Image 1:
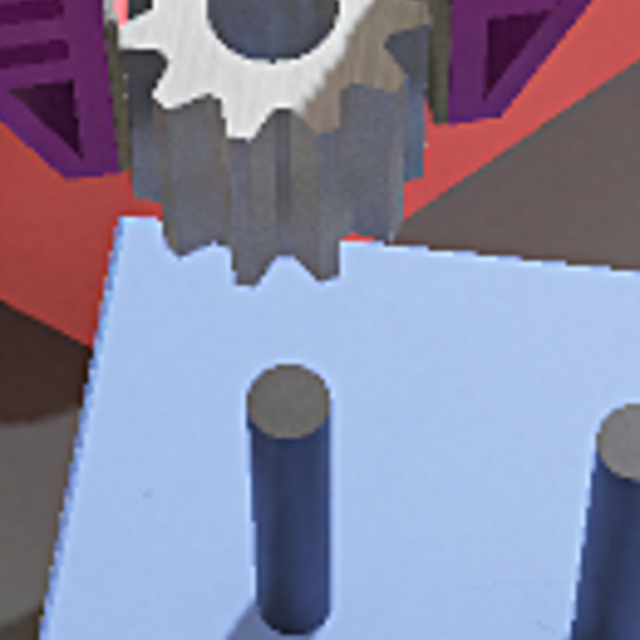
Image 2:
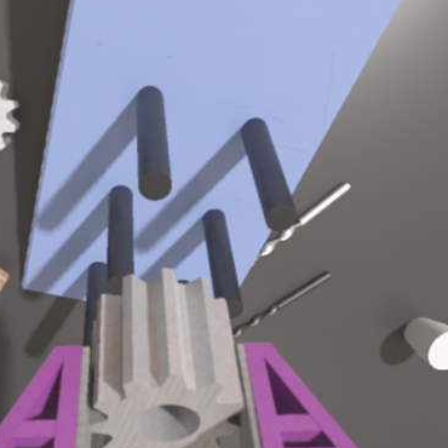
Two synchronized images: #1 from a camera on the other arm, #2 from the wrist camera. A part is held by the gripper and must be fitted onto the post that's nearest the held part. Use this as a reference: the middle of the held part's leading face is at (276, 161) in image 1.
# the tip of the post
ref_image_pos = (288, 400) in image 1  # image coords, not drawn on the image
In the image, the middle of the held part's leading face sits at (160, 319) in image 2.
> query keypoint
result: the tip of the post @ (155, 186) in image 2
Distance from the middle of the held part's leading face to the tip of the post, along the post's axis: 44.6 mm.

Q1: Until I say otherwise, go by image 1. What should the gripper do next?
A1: It's lined up and straight, so guide it straight on.
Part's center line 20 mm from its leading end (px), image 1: (273, 31)
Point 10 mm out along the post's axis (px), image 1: (286, 350)
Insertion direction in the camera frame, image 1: [0.07, 0.49, 0.87]
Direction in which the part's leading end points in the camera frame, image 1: [0.07, 0.49, 0.87]
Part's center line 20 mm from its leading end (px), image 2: (166, 406)
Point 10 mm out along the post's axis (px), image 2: (156, 210)
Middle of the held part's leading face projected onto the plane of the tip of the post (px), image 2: (153, 188)
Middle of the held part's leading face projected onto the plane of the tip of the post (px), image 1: (284, 406)
